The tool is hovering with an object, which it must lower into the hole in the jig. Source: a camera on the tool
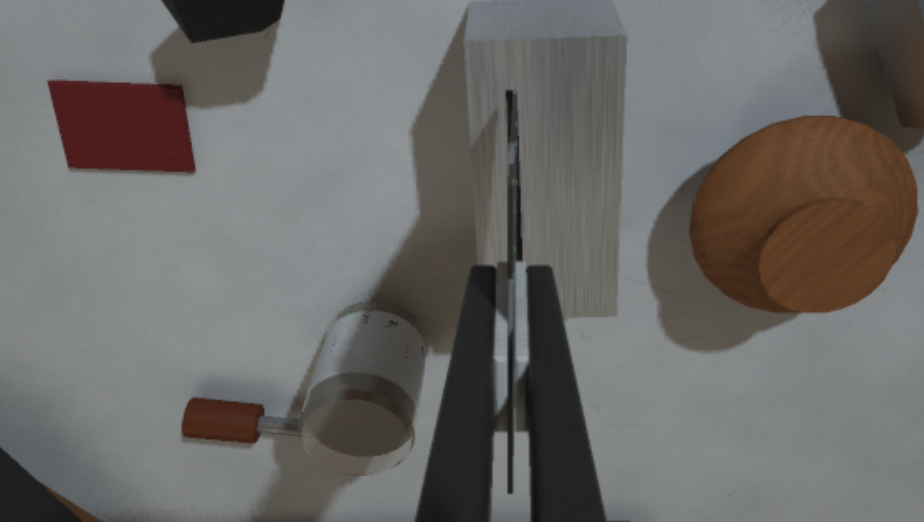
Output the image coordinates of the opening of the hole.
(514, 183)

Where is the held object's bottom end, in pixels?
(515, 187)

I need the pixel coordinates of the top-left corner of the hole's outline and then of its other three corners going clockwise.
(505, 90), (517, 90), (522, 265), (512, 266)

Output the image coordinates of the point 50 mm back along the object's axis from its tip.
(512, 261)

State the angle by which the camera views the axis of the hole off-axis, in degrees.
28.5°

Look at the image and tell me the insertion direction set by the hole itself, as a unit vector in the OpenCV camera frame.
[0.00, -0.47, 0.88]

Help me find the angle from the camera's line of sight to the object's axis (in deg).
17.1°

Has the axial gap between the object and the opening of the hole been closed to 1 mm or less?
no

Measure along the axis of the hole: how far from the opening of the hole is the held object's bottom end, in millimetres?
14.6 mm

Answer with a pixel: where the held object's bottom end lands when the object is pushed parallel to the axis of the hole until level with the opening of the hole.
(514, 162)

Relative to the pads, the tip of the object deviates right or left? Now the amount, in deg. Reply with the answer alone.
right, 0.7°

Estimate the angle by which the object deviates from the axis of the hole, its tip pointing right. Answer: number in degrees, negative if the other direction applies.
0.7

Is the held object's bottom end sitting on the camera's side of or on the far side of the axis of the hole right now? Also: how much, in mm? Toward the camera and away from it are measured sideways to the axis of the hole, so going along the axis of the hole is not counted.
camera's side, 6.6 mm

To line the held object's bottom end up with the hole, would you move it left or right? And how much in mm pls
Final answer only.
left, 0.1 mm

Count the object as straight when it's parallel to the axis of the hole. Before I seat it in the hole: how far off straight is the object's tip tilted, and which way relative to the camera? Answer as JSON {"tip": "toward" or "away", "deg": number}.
{"tip": "away", "deg": 11.7}

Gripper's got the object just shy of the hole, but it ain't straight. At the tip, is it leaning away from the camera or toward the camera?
Away
